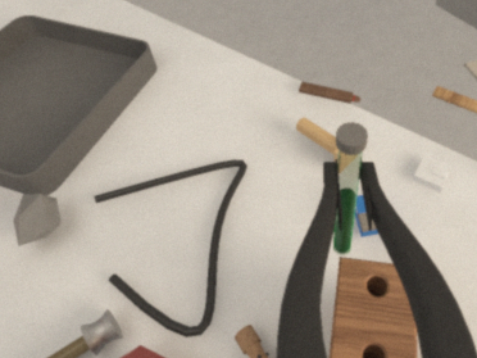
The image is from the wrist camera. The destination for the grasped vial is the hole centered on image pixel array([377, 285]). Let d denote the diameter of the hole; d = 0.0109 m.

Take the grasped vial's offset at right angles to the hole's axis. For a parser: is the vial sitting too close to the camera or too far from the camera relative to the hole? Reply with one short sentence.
It is too far from the camera.
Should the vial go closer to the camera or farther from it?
Closer
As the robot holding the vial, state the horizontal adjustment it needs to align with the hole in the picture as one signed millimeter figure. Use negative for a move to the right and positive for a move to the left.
-22 mm
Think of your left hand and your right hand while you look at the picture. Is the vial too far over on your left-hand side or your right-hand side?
It's too far over on the left-hand side.
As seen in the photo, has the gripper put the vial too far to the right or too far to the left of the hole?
It has put it too far to the left.
